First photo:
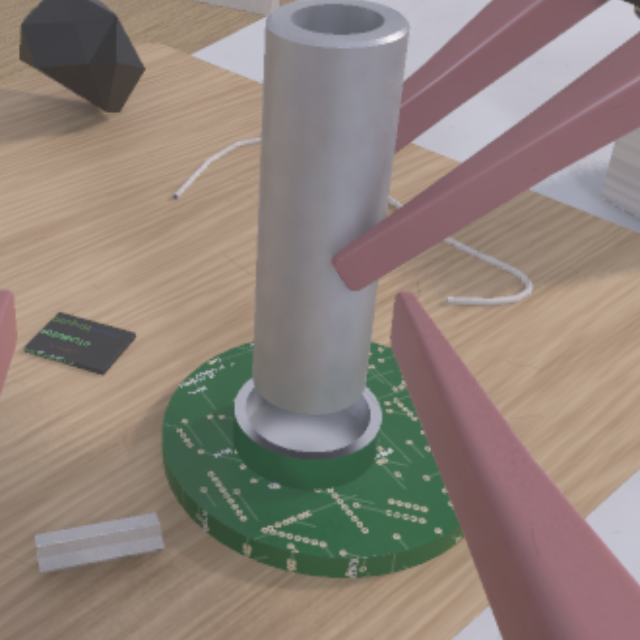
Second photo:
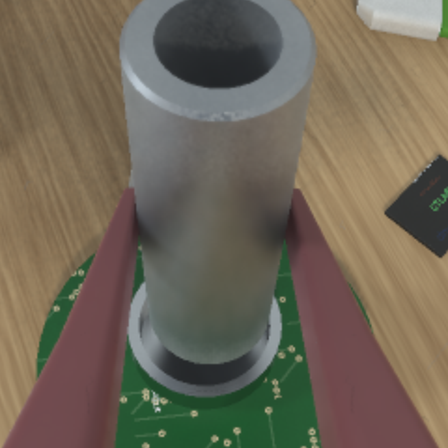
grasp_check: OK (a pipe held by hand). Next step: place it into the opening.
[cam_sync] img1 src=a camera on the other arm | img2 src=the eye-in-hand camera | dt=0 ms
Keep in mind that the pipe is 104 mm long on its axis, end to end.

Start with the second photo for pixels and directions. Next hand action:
It's lined up and straight, so push it straight in.
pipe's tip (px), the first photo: (308, 377)
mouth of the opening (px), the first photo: (307, 409)
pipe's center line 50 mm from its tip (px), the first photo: (320, 226)
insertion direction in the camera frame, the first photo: [0.01, 0.82, 0.57]
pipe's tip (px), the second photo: (209, 307)
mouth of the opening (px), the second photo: (204, 323)
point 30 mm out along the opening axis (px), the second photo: (206, 275)
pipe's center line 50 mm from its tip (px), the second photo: (212, 210)
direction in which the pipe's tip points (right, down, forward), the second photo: [0.01, 0.52, 0.85]
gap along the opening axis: 11 mm
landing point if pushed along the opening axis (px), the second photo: (208, 323)
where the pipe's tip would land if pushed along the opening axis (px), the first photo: (306, 407)
